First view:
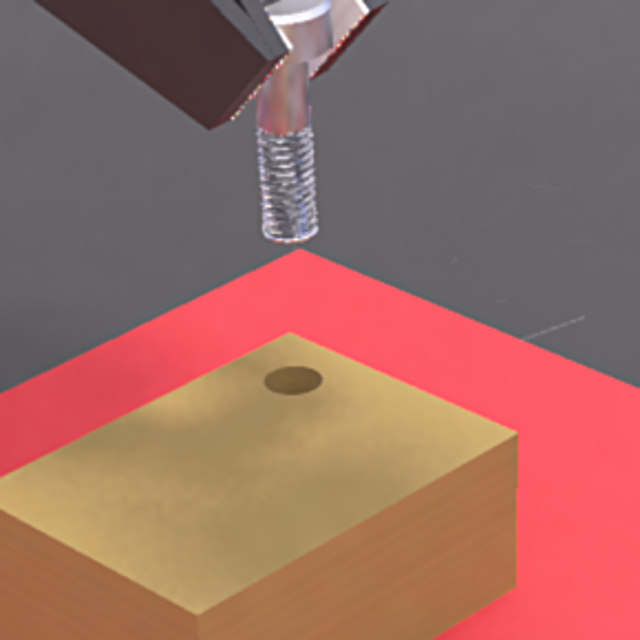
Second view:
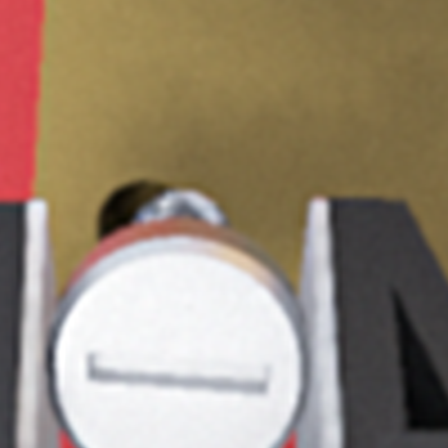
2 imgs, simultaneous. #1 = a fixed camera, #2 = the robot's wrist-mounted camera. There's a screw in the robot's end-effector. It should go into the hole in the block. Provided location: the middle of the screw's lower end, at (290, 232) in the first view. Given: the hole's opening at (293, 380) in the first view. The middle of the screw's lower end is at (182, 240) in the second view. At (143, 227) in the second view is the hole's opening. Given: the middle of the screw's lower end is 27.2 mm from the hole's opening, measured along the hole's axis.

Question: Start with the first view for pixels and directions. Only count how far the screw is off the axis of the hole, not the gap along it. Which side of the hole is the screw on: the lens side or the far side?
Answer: the lens side
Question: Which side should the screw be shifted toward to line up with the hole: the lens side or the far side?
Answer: the far side
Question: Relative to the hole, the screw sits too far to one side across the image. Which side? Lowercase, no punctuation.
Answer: right
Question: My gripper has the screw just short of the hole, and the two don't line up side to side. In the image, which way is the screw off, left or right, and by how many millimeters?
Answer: Right, 0.7 mm
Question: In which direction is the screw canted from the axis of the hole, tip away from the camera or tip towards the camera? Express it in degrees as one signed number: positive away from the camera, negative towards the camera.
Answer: -1
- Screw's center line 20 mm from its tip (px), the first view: (282, 101)
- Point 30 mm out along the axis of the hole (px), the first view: (284, 198)
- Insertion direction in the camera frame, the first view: [0.04, 0.79, 0.61]
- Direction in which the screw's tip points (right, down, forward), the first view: [0.05, 0.80, 0.59]
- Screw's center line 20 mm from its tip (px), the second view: (179, 306)
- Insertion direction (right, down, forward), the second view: [0.03, -0.21, 0.98]
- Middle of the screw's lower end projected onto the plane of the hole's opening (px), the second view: (181, 184)
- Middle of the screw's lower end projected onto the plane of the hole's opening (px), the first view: (298, 397)
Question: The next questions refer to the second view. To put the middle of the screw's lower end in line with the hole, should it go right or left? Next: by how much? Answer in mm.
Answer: 3.5 mm left
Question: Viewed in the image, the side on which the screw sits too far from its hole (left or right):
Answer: Right
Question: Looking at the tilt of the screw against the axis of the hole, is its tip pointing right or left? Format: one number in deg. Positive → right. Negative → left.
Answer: 1
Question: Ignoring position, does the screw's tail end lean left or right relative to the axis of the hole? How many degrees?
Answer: 1 deg left
